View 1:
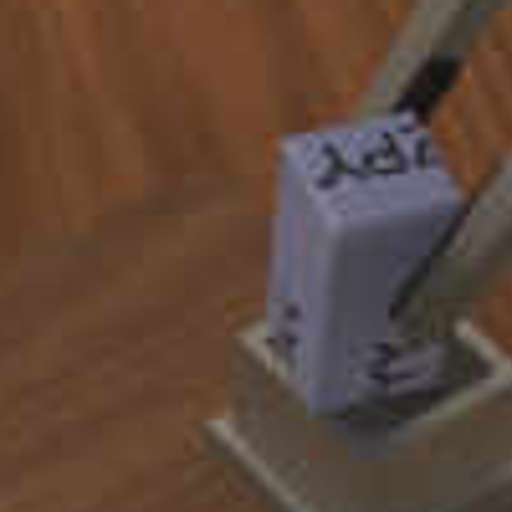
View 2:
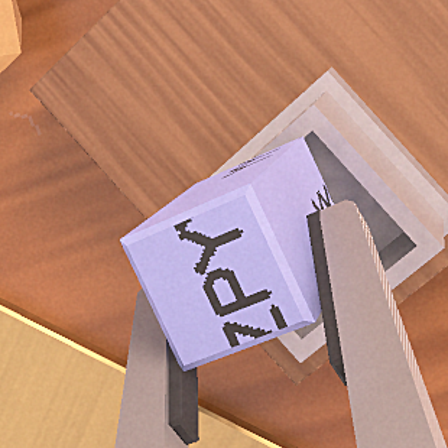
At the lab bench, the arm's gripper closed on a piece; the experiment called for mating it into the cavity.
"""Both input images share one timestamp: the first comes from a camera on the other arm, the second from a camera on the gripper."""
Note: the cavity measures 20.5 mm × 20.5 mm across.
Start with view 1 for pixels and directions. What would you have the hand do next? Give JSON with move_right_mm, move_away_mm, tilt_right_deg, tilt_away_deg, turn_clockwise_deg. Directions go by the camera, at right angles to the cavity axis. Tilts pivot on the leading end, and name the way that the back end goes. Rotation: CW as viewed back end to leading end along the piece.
{"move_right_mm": 3.7, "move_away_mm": 3.9, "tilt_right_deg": -1, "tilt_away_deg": 3, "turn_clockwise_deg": -17}
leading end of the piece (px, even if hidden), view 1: (349, 353)
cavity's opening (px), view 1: (380, 355)
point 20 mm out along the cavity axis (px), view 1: (396, 238)
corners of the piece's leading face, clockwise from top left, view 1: (274, 324), (381, 298), (426, 384), (316, 412)
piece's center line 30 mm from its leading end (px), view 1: (373, 180)
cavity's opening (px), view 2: (306, 236)
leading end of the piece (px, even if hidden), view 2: (275, 213)
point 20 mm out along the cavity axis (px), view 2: (287, 277)
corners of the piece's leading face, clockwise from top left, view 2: (205, 185), (301, 143), (346, 242), (250, 281)
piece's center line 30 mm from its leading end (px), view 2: (218, 277)
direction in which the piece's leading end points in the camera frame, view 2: [0.29, -0.20, 0.94]
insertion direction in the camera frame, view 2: [0.23, -0.19, 0.95]
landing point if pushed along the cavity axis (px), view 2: (279, 207)
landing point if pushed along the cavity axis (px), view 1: (347, 374)

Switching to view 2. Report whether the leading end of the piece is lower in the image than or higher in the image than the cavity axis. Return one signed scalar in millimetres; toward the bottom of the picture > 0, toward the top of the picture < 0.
-4

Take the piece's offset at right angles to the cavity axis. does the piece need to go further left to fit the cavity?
no
